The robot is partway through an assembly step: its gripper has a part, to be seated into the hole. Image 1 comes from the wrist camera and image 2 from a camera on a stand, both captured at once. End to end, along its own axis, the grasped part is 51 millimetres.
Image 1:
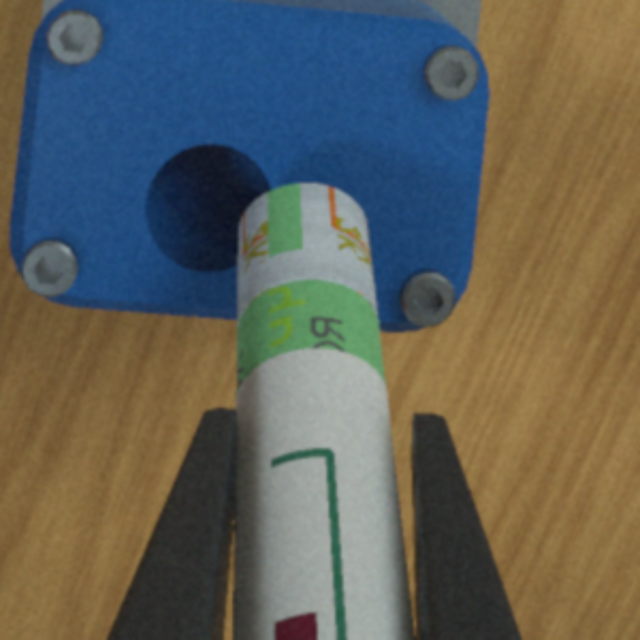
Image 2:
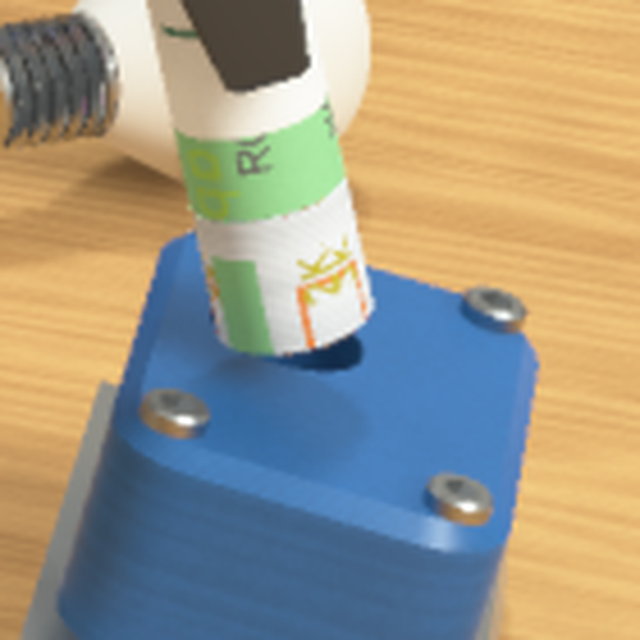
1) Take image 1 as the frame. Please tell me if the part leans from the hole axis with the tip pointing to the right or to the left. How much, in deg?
1 degree right

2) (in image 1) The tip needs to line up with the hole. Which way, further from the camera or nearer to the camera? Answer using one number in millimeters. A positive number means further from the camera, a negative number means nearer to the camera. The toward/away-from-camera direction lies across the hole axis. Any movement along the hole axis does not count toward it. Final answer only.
-1.0

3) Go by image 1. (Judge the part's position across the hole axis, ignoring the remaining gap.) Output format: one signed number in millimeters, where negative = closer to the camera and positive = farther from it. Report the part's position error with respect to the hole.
1.0

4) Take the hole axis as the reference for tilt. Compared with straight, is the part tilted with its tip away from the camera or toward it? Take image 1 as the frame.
It's tilted with its tip toward the camera.
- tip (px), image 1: [302, 229]
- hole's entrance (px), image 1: [209, 208]
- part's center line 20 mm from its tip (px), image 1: [310, 387]
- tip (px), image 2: [296, 322]
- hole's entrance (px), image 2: [286, 332]
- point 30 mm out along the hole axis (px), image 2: [375, 42]
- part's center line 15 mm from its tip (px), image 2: [264, 172]
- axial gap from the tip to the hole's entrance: 5.8 mm
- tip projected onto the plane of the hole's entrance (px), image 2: [279, 379]
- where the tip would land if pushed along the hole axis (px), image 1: [300, 213]
